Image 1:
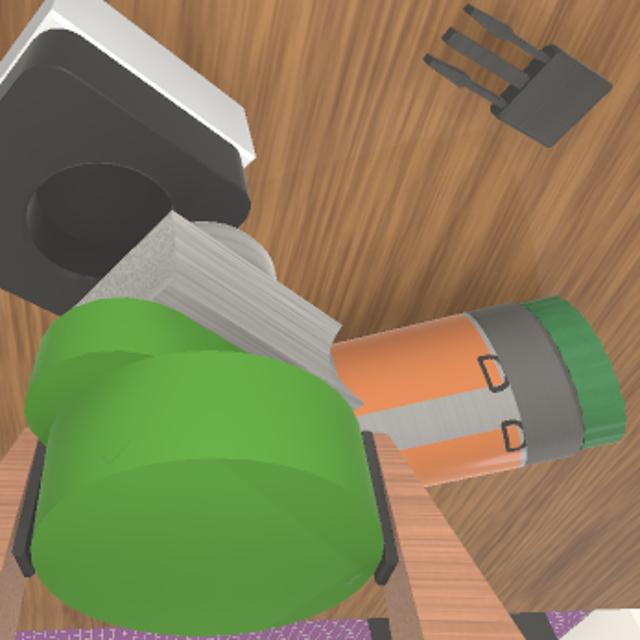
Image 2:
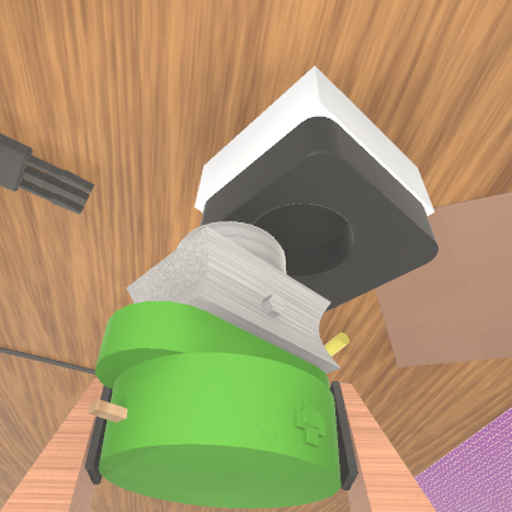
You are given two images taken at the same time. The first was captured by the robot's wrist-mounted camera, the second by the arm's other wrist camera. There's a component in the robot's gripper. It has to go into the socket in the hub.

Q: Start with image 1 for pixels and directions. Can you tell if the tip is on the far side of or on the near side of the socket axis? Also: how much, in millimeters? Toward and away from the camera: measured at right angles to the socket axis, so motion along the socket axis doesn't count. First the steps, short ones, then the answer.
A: Image 1: tip at [200, 277], socket at [102, 227]
Image 2: tip at [230, 256], socket at [300, 245]
Let g be the gap along the axis, d the offset away from image 1's camera, and s the offset to the right in image 1
s ≈ 20.6 mm
In image 1 it looks 8.4 mm out along the axis: 0.65 g + 0.76 d - 0.09 s = 8.4
In image 2 it looks 2.7 mm out along the axis: 0.73 g - 0.67 d - 0.14 s = 2.7
Solving: g = 11.2 mm, d = 3.9 mm
=> far side, 3.9 mm
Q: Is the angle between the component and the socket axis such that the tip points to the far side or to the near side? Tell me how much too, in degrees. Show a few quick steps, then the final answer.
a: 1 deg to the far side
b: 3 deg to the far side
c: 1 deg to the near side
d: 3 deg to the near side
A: Tip at [200, 277]
50 mm back along its center line: [207, 526]
If it were straight, that would be at [224, 535]
The difference has a component of 8.5 px to the near side
At about 3.5 px/mm, that's 8.5 / 3.5 = 2.4 mm
Its rear end leans asin(2.4 / 50) = 3° that way, so its tip points to the far side
=> b
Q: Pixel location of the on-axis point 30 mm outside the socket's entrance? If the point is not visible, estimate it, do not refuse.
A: [90, 339]
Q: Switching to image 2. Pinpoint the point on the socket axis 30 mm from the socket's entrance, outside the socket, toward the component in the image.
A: [304, 332]
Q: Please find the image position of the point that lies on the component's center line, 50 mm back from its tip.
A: [219, 456]
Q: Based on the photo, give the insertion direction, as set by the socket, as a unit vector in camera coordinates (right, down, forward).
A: [0.11, -0.67, 0.74]
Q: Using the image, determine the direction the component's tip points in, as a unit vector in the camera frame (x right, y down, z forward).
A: [0.06, -0.71, 0.70]
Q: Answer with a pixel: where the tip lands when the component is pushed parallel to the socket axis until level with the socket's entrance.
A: [233, 228]
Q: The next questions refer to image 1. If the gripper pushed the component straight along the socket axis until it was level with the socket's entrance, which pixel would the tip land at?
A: [197, 241]
